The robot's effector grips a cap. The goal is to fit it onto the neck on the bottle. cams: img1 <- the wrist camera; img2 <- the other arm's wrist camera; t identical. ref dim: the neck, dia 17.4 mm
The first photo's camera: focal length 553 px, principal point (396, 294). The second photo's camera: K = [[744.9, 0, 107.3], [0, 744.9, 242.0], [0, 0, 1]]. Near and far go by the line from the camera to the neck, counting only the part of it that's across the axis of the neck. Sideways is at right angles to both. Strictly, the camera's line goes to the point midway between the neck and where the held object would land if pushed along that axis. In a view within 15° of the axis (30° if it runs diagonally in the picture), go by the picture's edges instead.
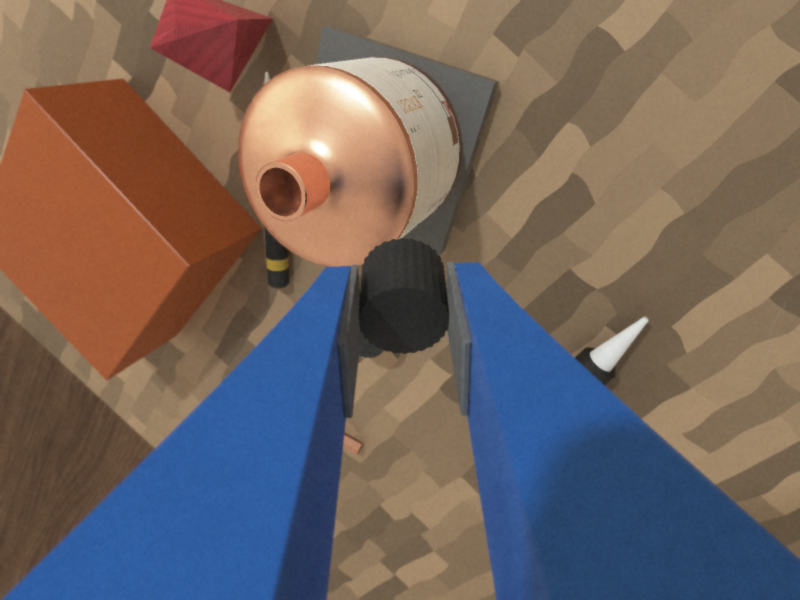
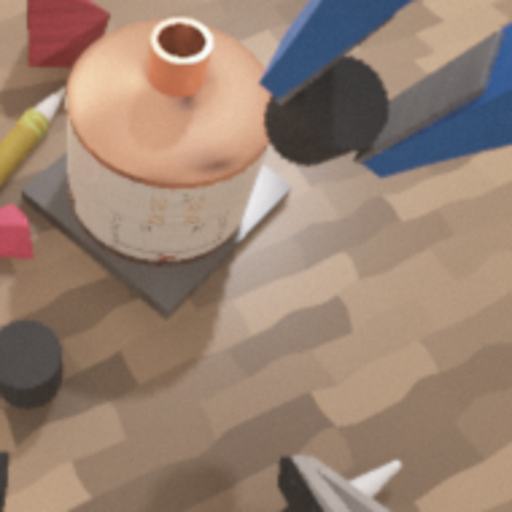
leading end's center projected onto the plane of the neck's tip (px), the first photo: (410, 264)
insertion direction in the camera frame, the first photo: [0.40, -0.41, 0.82]
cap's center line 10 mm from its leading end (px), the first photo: (403, 296)
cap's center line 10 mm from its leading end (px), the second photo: (324, 113)
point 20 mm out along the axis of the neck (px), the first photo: (236, 212)
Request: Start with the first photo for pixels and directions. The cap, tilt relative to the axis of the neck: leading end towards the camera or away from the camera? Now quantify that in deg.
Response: 11° away
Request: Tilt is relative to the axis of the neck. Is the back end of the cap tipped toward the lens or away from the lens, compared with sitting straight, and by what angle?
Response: Toward the lens, 11°
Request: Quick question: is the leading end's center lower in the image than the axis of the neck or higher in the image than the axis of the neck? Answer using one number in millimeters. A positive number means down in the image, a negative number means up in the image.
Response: 37
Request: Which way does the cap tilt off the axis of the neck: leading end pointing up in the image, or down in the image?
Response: up
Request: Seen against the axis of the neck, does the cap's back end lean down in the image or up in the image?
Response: down
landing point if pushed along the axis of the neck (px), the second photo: (298, 136)
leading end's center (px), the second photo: (303, 123)
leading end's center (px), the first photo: (402, 271)
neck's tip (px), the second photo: (181, 40)
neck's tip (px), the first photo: (280, 192)
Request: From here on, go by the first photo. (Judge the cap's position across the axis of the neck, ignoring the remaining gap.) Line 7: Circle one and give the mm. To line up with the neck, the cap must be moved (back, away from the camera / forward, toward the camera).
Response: Back, away from the camera, 24 mm
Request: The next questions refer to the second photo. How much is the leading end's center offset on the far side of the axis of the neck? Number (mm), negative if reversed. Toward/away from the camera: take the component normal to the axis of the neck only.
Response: -24
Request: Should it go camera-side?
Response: No.
